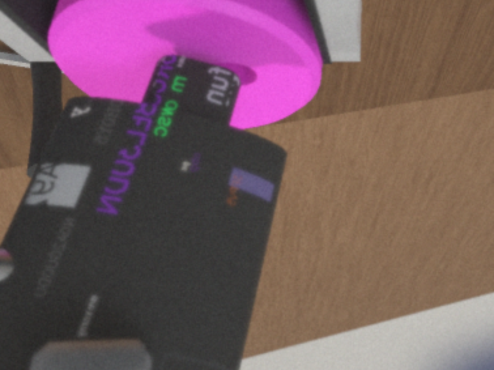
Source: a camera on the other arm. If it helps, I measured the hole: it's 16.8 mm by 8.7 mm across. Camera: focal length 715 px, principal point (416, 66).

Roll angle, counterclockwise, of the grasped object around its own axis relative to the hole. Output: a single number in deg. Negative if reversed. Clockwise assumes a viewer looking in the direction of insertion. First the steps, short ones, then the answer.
Across its tip, its midline runs from (159, 61) to (239, 82)
Matched to the hole, that would run from (161, 69) to (238, 74)
So it's rolled about 19° clockwise
Answer: -19

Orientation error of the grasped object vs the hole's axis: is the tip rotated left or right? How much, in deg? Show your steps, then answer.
Tip at (200, 72)
30 mm back along its center line: (149, 221)
If it were straight, that would be at (170, 230)
The difference has a component of 22.1 px left
At about 6.53 px/mm, that's 22.1 / 6.53 = 3.4 mm
Its tail end leans asin(3.4 / 30) = 7° that way, so its tip points right
Answer: right, 7°

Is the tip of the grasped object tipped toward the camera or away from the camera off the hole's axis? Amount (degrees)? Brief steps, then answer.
If it were straight, the grasped object would be seen about 60° from end-on
It's seen about 56° from end-on
Its tail end leans 60 - 56 = 4° toward the camera, so its tip points away from the camera
Answer: away, 4°

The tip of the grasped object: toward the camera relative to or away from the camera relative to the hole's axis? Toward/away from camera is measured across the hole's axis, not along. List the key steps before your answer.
Tip at (200, 72), hole at (213, 74)
Gap along the axis ≈ 3.6 mm
Pushed straight in, it lands at (203, 55)
Its miss has a component of 16.9 px toward the camera
Scale that way ≈ 2.63 px/mm
Offset = 16.9 / 2.63 = 6.4 mm
Answer: toward

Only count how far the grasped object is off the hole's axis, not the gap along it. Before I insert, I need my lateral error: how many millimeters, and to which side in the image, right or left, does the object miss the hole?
2.6 mm, left

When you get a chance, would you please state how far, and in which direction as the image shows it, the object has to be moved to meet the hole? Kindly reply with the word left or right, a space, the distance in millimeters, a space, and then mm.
right 2.6 mm
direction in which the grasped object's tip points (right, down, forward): [0.08, -0.78, 0.61]
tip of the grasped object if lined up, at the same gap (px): (211, 90)
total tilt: 8°
